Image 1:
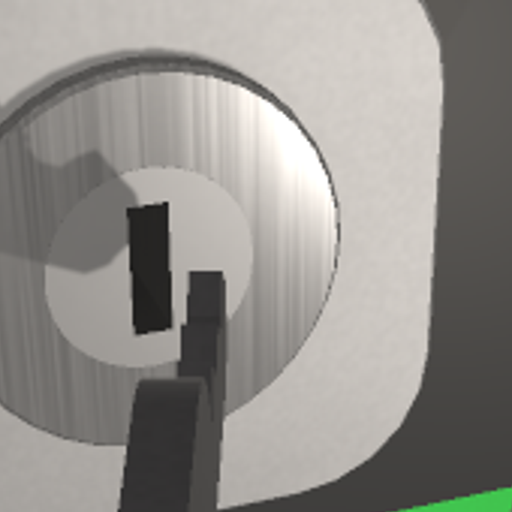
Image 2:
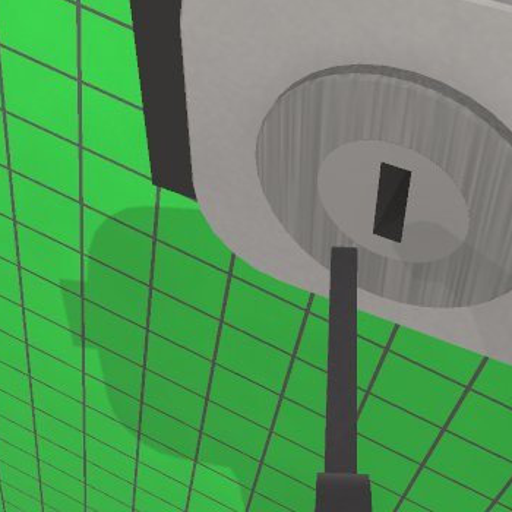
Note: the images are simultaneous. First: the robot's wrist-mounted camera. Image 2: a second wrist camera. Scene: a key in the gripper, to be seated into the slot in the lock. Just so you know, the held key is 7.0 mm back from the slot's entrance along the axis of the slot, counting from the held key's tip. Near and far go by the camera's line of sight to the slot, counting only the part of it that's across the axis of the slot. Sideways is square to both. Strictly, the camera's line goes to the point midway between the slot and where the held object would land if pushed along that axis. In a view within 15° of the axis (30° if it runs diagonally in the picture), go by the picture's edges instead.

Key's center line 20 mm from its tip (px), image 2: [339, 463]
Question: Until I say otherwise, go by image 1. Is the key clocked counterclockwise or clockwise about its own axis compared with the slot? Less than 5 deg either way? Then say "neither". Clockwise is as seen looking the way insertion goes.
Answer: neither
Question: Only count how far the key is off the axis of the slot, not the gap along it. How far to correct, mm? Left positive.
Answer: 2.2 mm
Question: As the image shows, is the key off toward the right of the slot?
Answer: Yes
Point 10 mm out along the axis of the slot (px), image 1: [196, 340]
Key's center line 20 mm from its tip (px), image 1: [193, 474]
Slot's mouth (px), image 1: [150, 270]
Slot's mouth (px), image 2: [391, 203]
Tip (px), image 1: [209, 298]
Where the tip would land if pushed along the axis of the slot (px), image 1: [176, 250]
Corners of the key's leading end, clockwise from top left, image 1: [192, 280], [225, 280], [226, 316], [194, 316]
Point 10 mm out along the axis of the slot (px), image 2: [351, 280]
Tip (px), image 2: [342, 256]
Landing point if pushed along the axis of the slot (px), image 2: [371, 205]
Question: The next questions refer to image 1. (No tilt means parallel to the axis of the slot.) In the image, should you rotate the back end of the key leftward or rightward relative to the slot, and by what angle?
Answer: Rightward, 19°
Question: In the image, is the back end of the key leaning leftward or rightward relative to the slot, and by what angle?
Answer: Leftward, 19°
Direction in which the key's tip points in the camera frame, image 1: [0.00, -0.68, 0.74]
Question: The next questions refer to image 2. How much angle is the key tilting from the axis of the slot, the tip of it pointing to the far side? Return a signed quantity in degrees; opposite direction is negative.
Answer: 7
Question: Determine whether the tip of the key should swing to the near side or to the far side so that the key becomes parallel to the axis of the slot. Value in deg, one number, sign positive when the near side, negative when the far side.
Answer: 7
